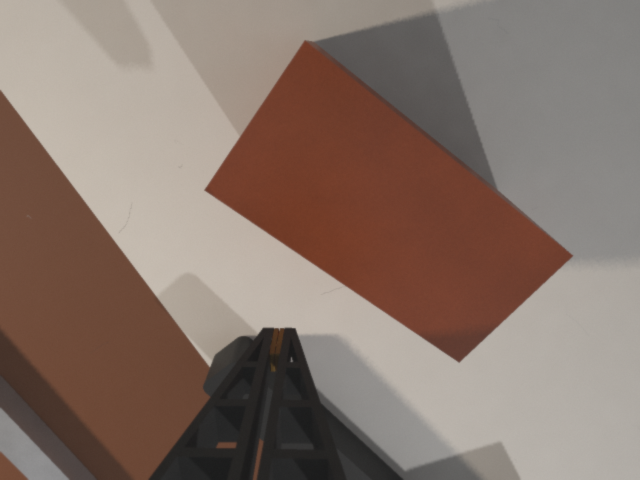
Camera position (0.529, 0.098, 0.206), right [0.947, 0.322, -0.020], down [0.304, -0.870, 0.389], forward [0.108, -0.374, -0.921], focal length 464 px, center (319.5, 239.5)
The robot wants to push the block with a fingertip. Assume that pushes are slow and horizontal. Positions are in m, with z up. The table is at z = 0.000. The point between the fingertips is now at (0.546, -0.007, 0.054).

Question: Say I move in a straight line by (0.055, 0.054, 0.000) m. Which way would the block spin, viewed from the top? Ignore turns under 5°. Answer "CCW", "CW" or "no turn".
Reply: CCW

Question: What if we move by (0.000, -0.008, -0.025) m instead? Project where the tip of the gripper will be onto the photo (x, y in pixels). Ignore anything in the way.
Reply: (280, 317)

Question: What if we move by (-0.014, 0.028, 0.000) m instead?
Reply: (264, 265)

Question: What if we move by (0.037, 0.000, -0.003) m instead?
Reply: (367, 356)

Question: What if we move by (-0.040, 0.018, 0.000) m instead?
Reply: (189, 267)
